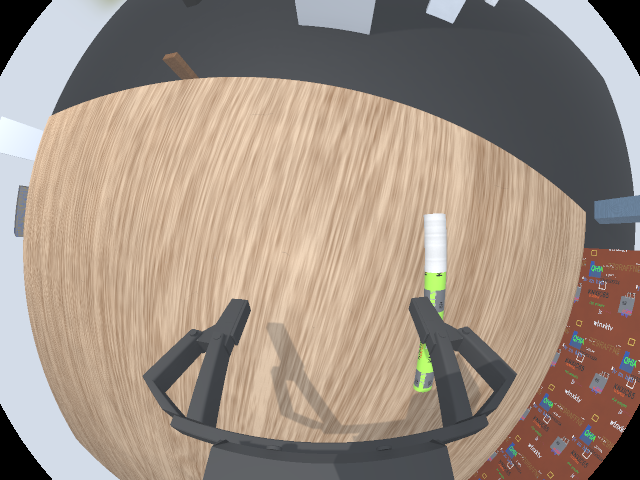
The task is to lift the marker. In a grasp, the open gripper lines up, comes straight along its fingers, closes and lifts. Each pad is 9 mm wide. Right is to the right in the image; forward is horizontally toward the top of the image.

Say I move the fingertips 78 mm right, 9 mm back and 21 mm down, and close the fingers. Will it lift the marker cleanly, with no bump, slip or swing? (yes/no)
yes

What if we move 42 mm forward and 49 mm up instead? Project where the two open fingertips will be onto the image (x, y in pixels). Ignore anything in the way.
(205, 237) and (454, 234)

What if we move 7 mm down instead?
(253, 302) and (405, 300)

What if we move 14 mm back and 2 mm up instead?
(250, 326) and (408, 325)

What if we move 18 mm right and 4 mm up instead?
(275, 308) and (436, 302)
